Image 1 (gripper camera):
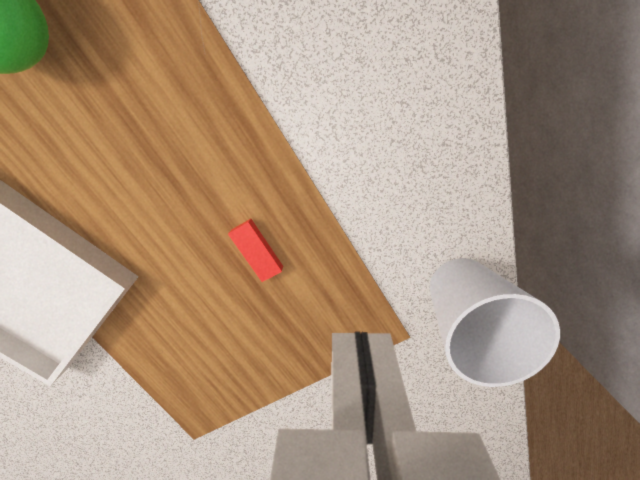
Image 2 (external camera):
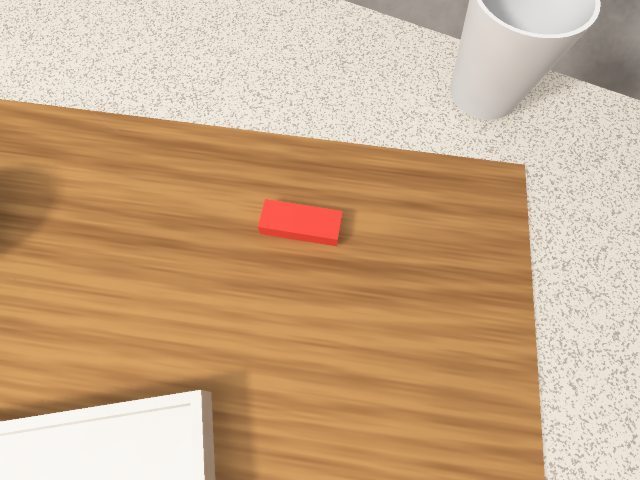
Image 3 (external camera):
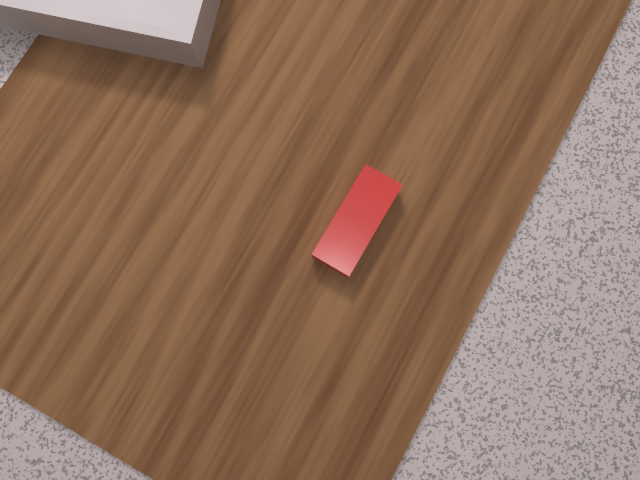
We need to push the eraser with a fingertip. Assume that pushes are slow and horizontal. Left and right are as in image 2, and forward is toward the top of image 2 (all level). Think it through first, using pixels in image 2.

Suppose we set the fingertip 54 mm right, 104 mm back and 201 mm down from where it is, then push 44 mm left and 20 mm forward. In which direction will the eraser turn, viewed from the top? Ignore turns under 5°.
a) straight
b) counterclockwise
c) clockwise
Center of mass: (300, 222)
Path: (398, 245) to (333, 219)
Looking along the push, its line passes 13 mm right of the center of mass.
Pushing on the right turns it counterclockwise.
Answer: b
